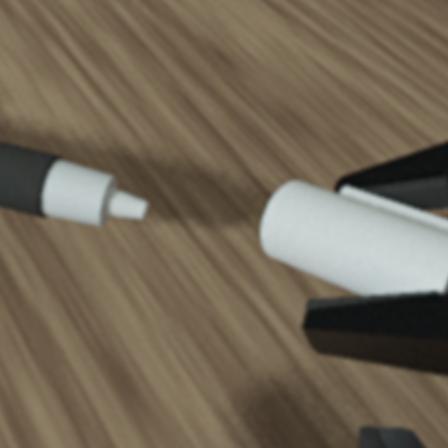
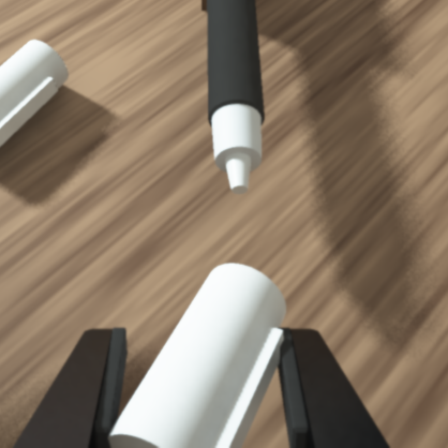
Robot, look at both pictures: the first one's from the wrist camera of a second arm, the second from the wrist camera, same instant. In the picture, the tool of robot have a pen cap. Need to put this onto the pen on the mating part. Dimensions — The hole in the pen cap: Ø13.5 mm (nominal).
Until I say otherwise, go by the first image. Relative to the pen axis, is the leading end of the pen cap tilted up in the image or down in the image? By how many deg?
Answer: up, 7 deg
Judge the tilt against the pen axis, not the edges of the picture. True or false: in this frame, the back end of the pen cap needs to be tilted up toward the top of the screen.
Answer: True
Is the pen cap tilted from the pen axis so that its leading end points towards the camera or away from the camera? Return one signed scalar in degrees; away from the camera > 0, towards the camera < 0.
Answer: 30
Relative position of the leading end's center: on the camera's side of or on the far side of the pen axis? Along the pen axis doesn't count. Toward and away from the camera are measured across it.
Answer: camera's side
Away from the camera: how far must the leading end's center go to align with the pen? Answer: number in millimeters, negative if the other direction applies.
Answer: 5.3
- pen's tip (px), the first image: [145, 210]
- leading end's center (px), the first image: [286, 218]
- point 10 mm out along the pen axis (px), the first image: [190, 222]
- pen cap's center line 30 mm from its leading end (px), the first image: [423, 271]
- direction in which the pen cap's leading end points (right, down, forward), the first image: [-0.71, -0.27, 0.65]
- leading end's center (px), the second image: [246, 295]
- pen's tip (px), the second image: [239, 189]
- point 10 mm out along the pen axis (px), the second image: [241, 227]
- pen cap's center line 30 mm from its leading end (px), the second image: [173, 429]
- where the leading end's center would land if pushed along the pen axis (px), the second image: [240, 170]
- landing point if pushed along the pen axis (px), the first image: [146, 184]
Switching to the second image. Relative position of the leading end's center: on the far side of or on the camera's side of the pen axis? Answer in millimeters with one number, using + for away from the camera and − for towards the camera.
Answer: -7.6
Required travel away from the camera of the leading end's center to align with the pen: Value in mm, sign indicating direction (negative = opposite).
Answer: 7.6
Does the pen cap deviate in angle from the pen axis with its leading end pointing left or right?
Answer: right
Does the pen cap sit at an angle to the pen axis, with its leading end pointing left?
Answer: no
